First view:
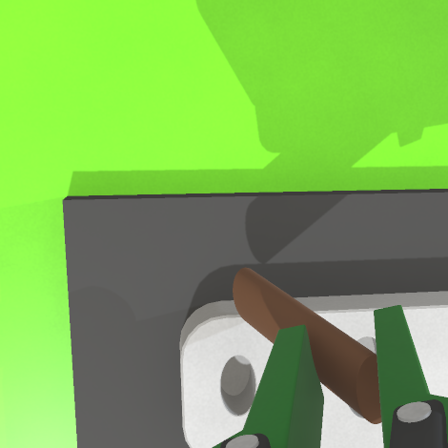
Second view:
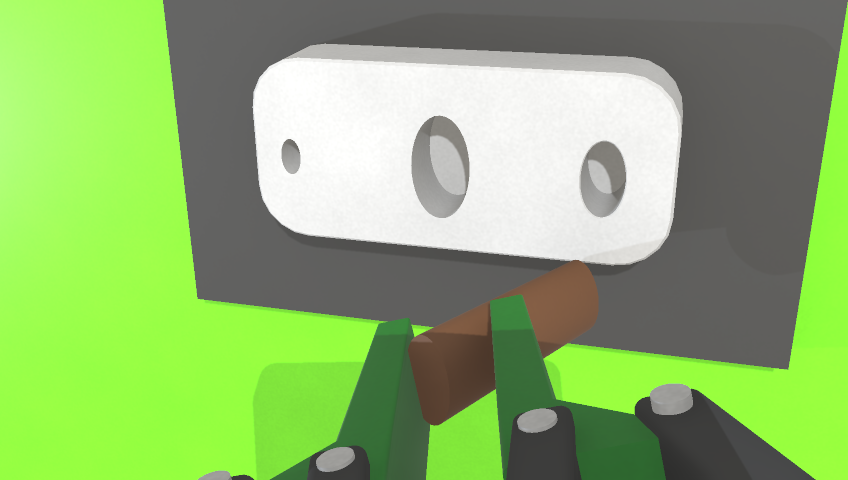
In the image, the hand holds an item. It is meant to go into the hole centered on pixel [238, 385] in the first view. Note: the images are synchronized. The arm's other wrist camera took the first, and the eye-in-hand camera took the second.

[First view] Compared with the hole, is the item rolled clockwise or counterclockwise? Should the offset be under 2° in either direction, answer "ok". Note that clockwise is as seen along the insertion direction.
Counterclockwise

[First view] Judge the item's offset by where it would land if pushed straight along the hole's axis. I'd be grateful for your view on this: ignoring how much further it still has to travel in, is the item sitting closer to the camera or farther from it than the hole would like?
closer

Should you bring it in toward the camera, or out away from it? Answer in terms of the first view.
Out away from it

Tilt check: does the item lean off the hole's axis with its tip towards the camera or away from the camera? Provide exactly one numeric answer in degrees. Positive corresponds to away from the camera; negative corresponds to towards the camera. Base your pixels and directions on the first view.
-13

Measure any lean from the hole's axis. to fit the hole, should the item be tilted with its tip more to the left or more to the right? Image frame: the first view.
right

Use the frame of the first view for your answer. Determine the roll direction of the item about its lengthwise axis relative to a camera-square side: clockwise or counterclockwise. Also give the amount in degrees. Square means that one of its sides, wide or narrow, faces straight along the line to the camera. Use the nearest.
Clockwise, 36°

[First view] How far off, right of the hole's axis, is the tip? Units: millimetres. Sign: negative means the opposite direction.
9.1

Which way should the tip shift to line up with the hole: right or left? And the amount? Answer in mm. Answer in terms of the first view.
Left, 9.1 mm

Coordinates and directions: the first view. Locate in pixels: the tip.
(248, 295)

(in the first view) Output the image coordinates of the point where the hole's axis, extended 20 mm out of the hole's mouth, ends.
(245, 416)

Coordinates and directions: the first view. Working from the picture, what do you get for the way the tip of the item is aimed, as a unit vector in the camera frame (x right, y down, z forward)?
[-0.50, -0.28, 0.82]

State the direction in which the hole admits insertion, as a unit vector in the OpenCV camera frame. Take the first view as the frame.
[-0.18, -0.18, 0.97]

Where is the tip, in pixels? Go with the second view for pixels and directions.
(580, 295)

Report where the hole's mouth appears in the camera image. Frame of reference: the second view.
(602, 180)

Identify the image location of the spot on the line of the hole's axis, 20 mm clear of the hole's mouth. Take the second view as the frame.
(592, 216)

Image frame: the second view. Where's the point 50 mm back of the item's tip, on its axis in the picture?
(441, 372)

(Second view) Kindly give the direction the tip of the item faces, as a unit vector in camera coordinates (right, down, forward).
[0.57, -0.20, 0.79]

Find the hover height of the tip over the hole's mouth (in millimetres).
3.3 mm

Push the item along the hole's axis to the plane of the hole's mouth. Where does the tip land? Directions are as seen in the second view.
(582, 288)

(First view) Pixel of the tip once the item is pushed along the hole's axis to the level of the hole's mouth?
(247, 292)

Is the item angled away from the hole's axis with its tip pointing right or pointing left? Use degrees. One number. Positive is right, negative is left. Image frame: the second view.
21

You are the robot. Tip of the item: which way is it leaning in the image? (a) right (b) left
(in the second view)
a

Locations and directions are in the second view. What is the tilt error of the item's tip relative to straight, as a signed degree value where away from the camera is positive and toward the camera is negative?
+4°

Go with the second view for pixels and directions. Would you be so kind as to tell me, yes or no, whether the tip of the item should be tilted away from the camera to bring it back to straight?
No
